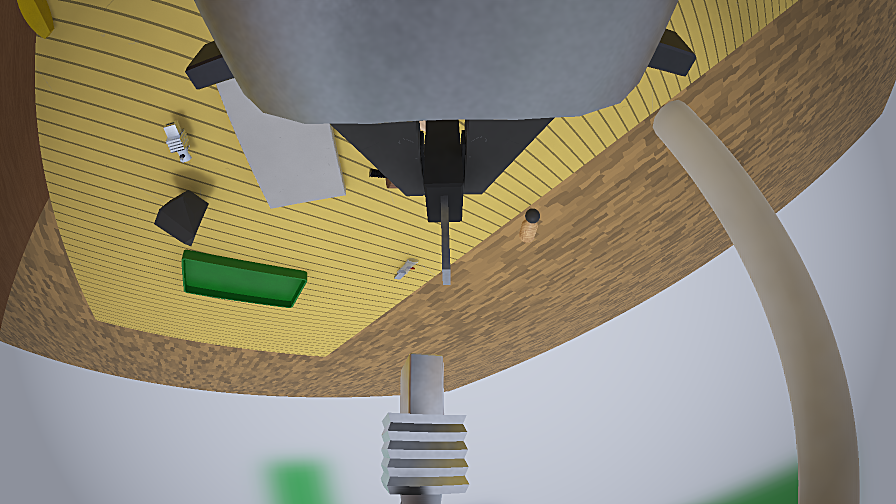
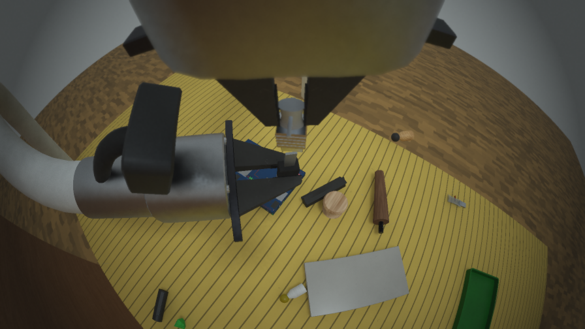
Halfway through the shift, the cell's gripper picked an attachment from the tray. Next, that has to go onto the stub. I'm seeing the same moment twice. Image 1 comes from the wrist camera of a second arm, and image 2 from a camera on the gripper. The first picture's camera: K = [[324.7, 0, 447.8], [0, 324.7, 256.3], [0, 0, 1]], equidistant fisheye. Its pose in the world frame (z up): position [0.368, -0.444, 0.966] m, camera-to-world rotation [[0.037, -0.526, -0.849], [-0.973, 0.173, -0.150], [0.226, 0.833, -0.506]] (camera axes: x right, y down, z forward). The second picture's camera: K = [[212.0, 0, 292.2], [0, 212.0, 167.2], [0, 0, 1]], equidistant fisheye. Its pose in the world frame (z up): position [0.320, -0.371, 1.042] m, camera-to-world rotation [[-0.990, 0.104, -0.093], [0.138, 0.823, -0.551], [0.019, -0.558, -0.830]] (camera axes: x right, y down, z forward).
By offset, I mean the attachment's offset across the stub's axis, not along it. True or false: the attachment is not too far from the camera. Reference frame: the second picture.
True

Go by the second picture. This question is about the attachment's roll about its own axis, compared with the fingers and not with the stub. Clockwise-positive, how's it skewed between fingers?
+7°

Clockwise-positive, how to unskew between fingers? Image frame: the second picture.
-7°

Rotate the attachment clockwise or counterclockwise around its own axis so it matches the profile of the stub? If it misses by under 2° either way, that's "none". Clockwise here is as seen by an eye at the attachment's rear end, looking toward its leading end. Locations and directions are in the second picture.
counterclockwise

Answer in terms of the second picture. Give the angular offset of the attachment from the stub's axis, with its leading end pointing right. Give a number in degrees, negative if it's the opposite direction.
6

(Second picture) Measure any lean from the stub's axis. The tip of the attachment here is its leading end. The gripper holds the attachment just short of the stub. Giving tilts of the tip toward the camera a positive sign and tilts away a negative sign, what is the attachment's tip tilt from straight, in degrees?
-2°

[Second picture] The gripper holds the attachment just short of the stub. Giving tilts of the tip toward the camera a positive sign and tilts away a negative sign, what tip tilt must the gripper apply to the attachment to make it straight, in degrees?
+2°
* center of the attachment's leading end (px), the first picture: x=420, y=362
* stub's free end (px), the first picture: x=446, y=277
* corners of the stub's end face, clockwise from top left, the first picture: x=442, y=269, x=450, y=269, x=450, y=285, x=442, y=285
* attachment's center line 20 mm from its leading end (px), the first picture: x=420, y=471
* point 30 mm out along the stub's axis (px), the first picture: x=450, y=425
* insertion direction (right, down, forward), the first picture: [-0.03, -0.88, 0.48]
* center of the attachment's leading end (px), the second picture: x=292, y=147
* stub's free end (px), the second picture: x=291, y=153
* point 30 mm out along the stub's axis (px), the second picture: x=296, y=126
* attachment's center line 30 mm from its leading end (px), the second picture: x=291, y=114
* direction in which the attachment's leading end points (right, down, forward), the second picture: [0.01, 0.37, 0.93]
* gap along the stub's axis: 18.2 mm
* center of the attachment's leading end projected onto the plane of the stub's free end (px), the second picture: x=289, y=161
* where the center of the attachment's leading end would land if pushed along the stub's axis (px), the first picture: x=420, y=274

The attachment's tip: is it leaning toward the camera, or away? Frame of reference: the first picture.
away

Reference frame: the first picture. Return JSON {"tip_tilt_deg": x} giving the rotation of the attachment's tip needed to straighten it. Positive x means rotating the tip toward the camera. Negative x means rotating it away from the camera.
{"tip_tilt_deg": 6}
